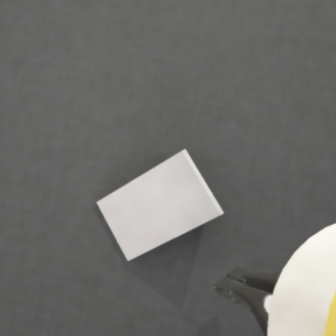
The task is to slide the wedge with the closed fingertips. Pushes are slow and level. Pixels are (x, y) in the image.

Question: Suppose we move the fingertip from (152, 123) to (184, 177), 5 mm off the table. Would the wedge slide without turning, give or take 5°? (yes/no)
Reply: no
